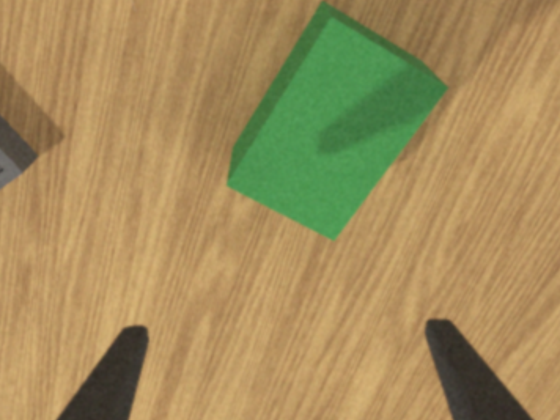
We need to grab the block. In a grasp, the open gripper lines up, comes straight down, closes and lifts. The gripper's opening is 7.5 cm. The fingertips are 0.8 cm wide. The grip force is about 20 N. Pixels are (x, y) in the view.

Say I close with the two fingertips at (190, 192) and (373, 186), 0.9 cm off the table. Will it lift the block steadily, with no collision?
No.
